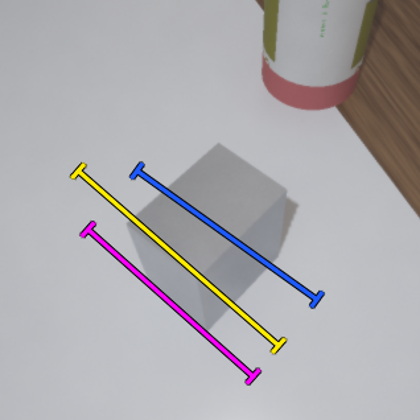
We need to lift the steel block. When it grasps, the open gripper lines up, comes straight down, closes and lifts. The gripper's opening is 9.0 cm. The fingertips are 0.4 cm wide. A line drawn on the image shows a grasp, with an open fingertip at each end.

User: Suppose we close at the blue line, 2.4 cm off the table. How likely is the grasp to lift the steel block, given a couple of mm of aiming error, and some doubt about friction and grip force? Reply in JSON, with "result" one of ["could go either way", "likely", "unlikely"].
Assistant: {"result": "likely"}
